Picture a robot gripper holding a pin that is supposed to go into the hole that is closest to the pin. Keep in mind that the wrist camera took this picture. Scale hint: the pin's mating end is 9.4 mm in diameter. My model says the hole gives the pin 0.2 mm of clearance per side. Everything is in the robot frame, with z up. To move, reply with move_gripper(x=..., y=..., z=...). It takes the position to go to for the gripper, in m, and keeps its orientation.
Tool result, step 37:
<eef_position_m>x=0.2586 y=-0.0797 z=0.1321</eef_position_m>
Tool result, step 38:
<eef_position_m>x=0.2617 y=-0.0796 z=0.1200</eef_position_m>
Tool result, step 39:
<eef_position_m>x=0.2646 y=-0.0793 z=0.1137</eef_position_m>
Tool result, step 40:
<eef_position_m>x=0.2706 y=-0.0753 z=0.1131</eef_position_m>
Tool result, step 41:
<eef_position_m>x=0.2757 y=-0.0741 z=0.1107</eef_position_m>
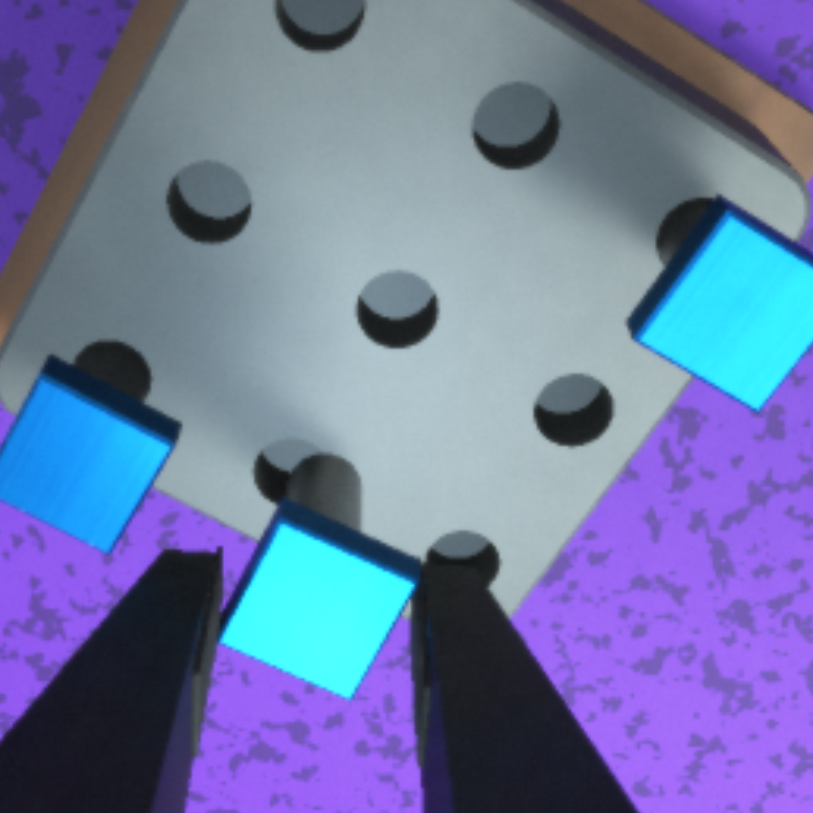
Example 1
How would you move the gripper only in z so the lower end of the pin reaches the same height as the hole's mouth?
move_gripper(x=0.2757, y=-0.0741, z=0.1090)

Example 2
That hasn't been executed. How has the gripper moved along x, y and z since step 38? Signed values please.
x=0.0140 y=0.0055 z=-0.0093

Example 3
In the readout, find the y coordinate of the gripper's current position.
-0.0741
